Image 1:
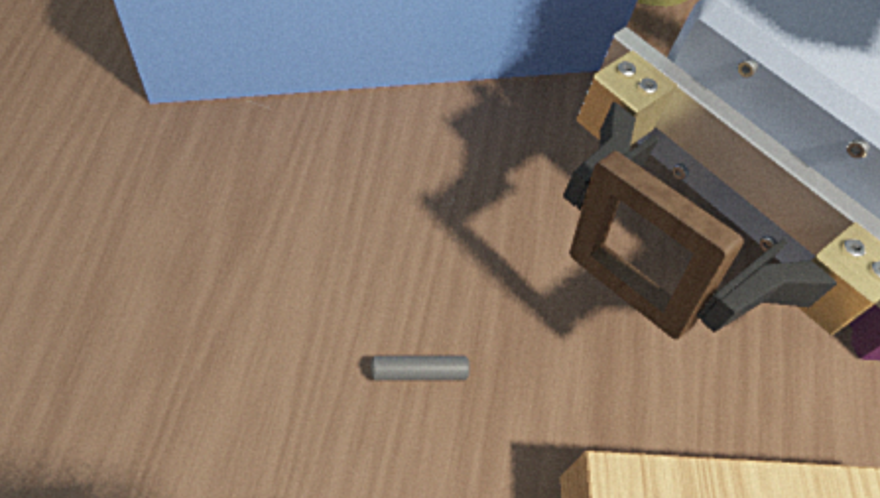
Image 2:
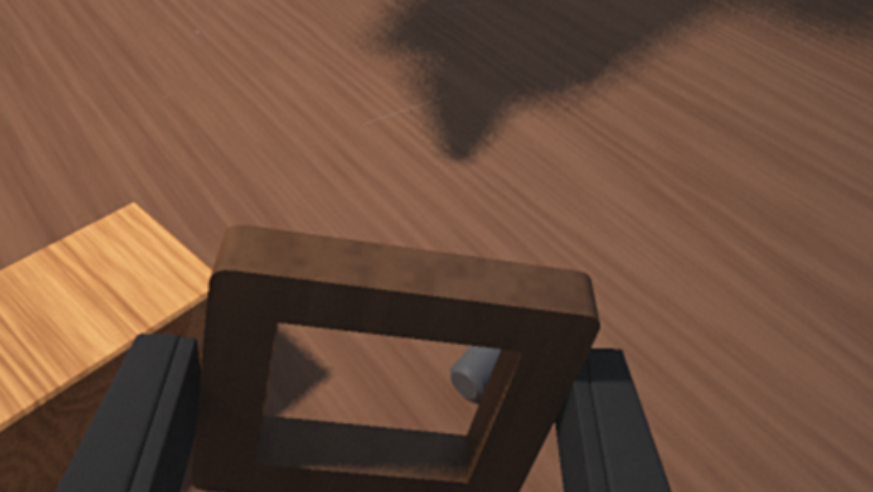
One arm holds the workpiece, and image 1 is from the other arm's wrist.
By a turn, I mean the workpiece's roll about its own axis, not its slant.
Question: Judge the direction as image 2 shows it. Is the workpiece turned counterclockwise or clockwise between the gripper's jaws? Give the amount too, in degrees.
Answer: Clockwise, 8°

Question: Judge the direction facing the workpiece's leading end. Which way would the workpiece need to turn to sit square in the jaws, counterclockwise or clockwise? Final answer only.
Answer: Clockwise

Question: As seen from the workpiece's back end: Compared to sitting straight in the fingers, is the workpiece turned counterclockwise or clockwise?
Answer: Clockwise
